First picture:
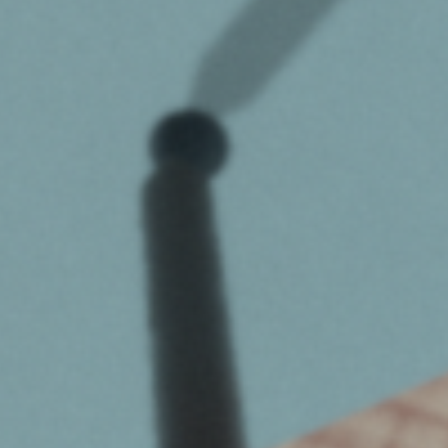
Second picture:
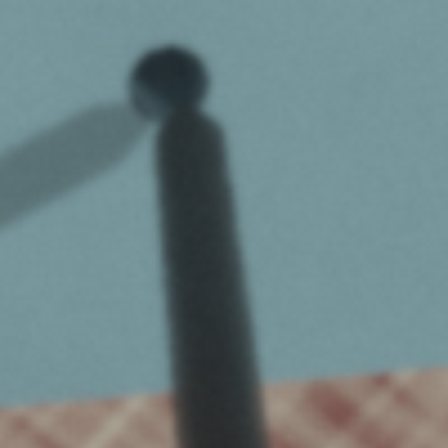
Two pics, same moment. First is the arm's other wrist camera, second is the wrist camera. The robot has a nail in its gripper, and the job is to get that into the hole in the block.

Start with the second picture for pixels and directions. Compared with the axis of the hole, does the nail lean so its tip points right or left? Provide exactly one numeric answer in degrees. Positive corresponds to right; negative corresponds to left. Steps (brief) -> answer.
Tip at (185, 105)
30 mm back along its center line: (217, 400)
If it were straight, that would be at (287, 387)
The difference has a component of 70.5 px left
At about 27.08 px/mm, that's 70.5 / 27.08 = 2.6 mm
Its rear end leans asin(2.6 / 30) = 5° that way, so its tip points right
=> 5
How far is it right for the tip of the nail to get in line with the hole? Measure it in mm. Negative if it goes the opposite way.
-0.4
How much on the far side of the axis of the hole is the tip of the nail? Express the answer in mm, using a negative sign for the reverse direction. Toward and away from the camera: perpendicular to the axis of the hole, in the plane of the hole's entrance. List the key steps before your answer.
The second picture: tip at (185, 105), hole at (168, 85)
The first picture: tip at (172, 158), hole at (188, 147)
Let g be the gap along the axis, d the offset away from the second picture's camera, and s the offset to the right in the second picture
s ≈ 0.4 mm
In the second picture it looks 1.2 mm out along the axis: 0.36 g + 0.93 d = 1.2
In the first picture it looks 0.6 mm out along the axis: 0.39 g - 0.62 d + 0.68 s = 0.6
Solving: g = 1.8 mm, d = 0.6 mm
=> 0.6
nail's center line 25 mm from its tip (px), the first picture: (195, 386)
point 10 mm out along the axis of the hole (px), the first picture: (181, 236)
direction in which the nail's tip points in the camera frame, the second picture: [-0.06, -0.20, 0.98]
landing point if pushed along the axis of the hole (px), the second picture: (180, 92)
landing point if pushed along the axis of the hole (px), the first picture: (173, 144)
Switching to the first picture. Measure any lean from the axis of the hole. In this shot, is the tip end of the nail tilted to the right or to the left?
It's tilted to the left.
